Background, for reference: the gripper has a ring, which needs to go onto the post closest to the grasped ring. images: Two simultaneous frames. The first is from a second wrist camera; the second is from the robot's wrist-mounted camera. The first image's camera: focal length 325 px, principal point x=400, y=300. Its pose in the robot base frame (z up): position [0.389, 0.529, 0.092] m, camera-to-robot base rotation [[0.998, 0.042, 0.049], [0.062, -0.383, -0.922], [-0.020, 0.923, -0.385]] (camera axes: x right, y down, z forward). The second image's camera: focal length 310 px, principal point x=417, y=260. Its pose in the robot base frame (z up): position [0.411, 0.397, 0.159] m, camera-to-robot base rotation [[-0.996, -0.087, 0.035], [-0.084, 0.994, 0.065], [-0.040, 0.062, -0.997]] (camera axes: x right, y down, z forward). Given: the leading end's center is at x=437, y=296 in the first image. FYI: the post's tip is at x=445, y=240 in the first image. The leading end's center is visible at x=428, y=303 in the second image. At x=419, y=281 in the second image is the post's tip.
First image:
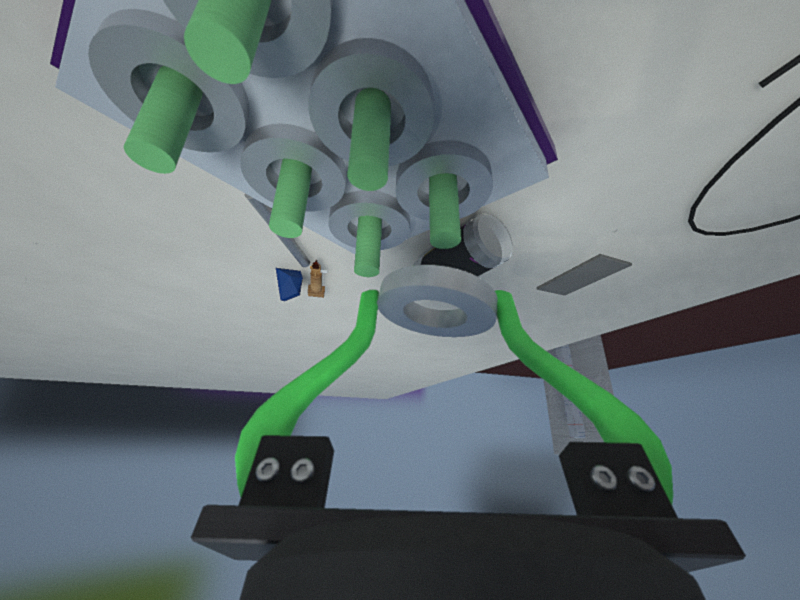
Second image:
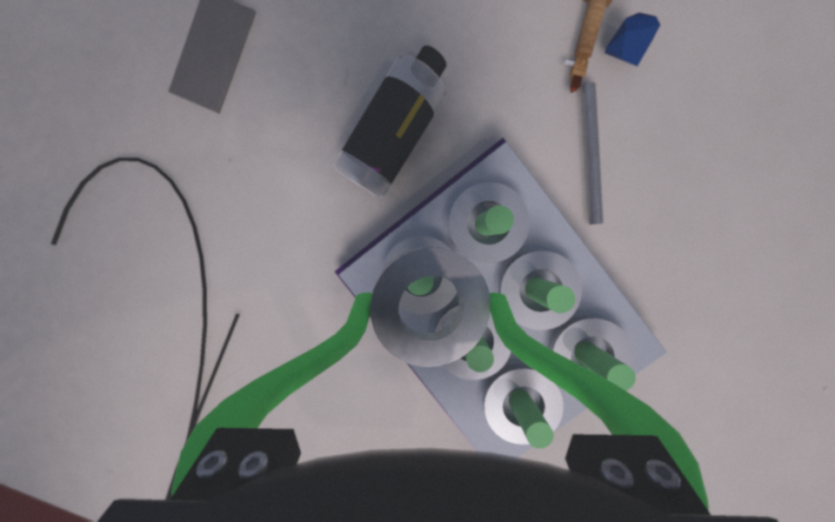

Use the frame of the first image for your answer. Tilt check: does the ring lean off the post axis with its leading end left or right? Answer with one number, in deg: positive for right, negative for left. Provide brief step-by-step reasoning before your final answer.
Leading end at x=437, y=296
10 mm back along its center line: x=433, y=321
If it were straight, that would be at x=438, y=322
The difference has a component of 4.3 px left
At about 2.81 px/mm, that's 4.3 / 2.81 = 1.5 mm
Its tail end leans asin(1.5 / 10) = 9° that way, so its leading end points right
So: 9
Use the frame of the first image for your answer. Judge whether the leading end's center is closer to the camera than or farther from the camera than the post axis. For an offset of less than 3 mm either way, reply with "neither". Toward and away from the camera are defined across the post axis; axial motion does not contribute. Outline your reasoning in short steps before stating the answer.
Leading end at x=437, y=296, post at x=445, y=240
Gap along the axis ≈ 27.2 mm
Pushed straight on, it lands at x=435, y=234
Its miss has a component of 6.9 px closer to the camera
Scale that way ≈ 1.37 px/mm
Offset = 6.9 / 1.37 = 5.0 mm
So: Closer
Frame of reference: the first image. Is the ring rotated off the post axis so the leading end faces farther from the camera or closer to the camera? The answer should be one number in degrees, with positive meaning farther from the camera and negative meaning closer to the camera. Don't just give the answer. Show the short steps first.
If it were straight, the ring would be seen about 67° from end-on
It's seen about 63° from end-on
Its tail end leans 67 - 63 = 4° closer to the camera, so its leading end points farther from the camera
So: 4
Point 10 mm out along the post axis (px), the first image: x=446, y=261
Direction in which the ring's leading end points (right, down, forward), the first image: [0.18, -0.88, 0.43]
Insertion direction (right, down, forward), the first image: [0.02, -0.92, 0.38]
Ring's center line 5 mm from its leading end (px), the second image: x=430, y=306
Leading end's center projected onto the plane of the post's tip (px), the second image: x=428, y=291
